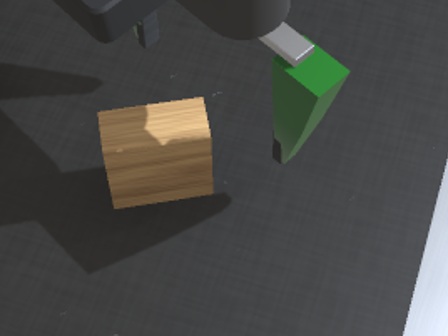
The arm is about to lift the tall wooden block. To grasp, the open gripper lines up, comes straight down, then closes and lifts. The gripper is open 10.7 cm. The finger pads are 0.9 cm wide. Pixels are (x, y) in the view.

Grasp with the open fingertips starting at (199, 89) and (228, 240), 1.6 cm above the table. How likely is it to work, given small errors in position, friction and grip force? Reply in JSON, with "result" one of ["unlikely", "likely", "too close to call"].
{"result": "too close to call"}
